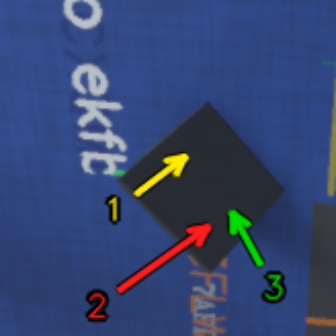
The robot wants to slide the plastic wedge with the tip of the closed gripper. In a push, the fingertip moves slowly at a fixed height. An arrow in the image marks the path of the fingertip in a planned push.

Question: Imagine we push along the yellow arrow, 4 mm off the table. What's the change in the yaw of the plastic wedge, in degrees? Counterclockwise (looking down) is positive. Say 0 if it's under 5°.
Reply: -38

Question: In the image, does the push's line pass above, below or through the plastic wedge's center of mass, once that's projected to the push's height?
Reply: Above it

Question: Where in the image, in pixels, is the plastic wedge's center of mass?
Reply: (204, 185)
